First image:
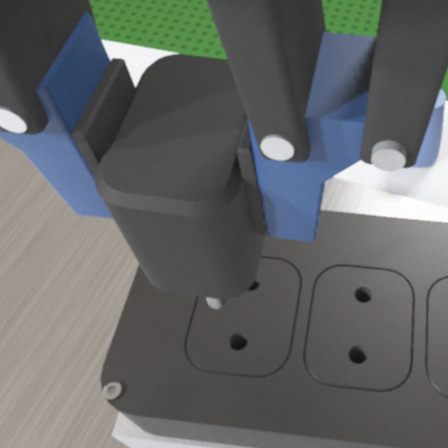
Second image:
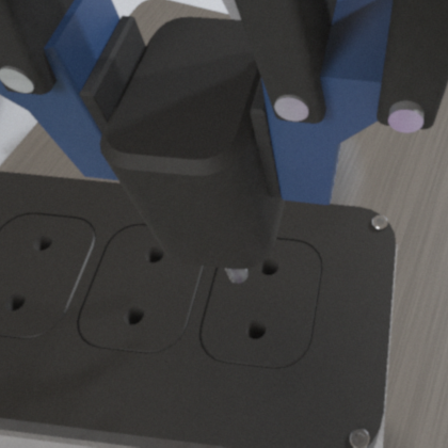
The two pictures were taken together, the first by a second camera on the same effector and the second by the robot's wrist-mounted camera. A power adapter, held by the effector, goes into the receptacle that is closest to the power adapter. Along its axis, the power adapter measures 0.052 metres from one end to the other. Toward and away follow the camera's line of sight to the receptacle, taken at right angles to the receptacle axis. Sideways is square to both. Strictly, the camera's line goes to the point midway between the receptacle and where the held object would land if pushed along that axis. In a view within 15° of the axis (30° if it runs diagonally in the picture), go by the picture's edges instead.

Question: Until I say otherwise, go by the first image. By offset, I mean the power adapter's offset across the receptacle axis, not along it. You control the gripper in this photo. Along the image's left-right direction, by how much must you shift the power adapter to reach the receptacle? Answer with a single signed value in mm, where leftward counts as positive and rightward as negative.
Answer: -1 mm
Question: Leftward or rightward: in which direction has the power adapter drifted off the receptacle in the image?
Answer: Leftward
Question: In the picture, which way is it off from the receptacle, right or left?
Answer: left
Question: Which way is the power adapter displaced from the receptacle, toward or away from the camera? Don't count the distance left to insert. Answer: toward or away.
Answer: toward
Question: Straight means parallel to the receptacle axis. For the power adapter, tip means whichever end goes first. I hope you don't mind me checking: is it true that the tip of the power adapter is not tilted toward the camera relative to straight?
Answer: Yes
